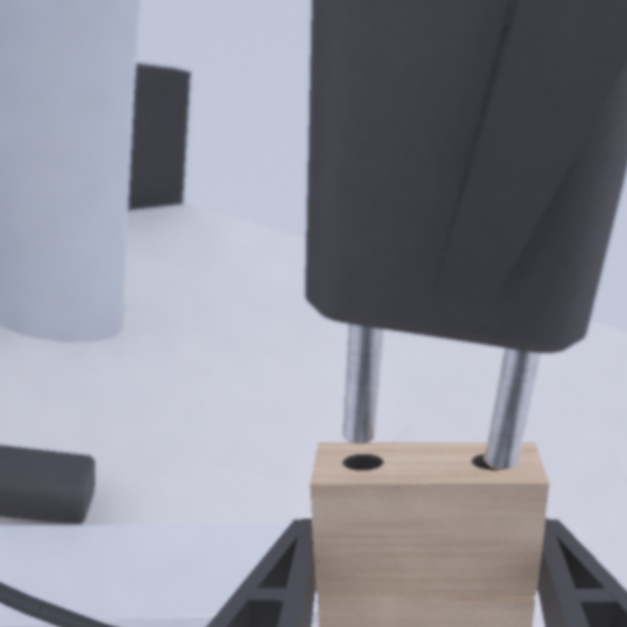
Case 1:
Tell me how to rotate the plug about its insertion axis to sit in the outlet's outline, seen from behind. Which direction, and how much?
Counterclockwise, 11.0 degrees
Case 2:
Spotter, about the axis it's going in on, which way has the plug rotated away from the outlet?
Clockwise
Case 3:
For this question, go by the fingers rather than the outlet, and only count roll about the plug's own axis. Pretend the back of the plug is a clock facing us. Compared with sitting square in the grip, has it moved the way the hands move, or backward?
It has moved the way the hands move, 10.6°.
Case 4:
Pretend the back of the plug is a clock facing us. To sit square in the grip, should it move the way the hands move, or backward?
It should move backward, 10.6°.
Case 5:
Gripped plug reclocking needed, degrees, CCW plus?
+10.6°
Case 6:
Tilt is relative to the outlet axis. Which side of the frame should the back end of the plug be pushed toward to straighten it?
Left
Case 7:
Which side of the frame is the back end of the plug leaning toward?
Right
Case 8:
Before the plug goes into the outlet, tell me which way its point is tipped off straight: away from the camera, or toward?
Away
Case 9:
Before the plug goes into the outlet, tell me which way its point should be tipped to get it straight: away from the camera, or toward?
Toward
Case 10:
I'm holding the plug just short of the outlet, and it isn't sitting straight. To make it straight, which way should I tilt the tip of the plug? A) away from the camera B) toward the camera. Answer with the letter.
B
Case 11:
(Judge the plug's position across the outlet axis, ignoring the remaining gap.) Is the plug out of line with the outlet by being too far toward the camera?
Yes
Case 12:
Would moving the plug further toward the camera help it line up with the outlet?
No
